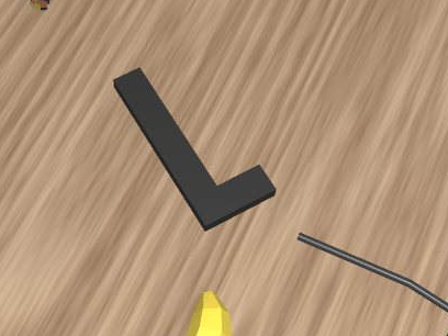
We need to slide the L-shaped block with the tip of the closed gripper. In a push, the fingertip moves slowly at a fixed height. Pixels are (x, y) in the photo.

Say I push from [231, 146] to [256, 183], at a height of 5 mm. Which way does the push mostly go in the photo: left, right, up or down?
down

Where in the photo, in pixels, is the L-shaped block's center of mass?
[186, 155]

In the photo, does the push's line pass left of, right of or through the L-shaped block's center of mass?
Right of it

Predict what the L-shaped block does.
It slides, and turns clockwise by about 10° (seen from above).
